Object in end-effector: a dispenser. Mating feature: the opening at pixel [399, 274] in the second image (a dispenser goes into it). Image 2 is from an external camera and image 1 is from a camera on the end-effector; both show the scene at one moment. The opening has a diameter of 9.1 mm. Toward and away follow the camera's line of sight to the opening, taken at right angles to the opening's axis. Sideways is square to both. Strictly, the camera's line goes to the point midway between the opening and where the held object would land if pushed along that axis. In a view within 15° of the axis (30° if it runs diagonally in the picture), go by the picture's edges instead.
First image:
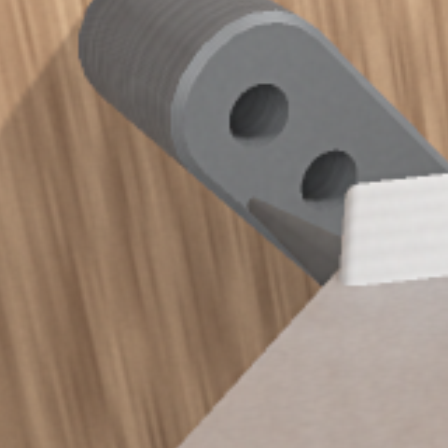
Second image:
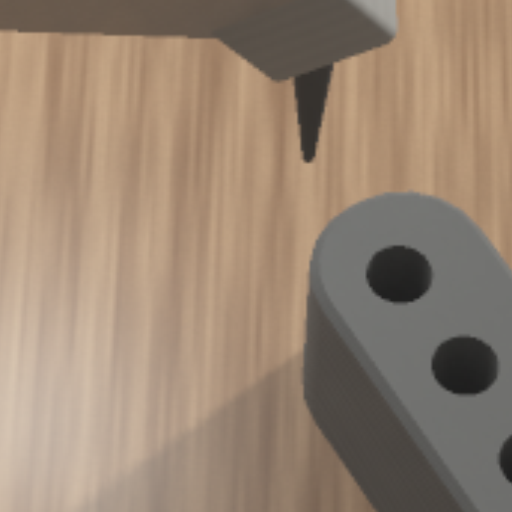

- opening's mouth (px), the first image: (259, 116)
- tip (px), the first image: (253, 204)
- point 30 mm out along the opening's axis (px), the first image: (378, 201)
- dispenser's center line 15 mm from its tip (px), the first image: (315, 248)
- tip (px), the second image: (308, 157)
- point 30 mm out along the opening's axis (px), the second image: (413, 156)
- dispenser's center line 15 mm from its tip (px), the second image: (311, 85)
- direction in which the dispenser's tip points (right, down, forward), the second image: [-0.05, 0.55, 0.84]
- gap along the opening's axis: 24.2 mm
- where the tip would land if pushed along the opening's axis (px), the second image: (302, 252)
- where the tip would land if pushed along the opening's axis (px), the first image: (166, 132)
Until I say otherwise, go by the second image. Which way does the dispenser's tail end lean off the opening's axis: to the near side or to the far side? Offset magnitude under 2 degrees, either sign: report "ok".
far side
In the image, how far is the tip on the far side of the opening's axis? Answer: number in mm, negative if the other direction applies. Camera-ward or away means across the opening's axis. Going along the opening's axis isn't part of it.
2.0
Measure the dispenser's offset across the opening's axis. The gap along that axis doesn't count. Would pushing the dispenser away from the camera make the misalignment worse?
Yes
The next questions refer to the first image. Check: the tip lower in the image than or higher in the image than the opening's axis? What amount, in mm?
lower, 8.9 mm
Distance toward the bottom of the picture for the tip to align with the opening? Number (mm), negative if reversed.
-8.9
